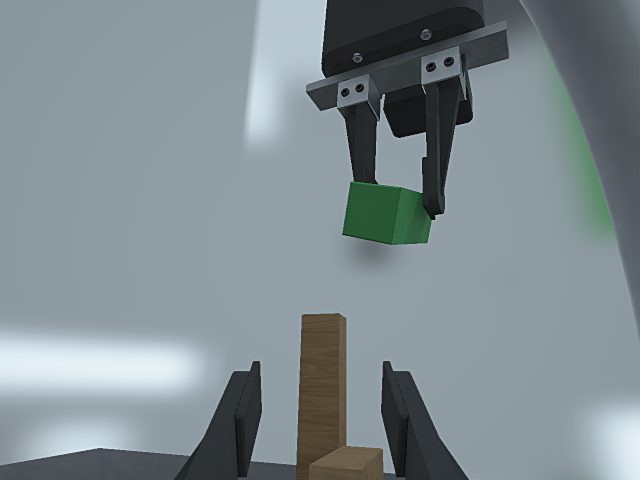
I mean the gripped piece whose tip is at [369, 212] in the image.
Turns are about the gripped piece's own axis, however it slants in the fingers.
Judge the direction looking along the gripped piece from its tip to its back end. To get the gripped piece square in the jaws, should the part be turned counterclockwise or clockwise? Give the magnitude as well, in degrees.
16° counterclockwise
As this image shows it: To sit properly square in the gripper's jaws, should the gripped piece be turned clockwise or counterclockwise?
Counterclockwise
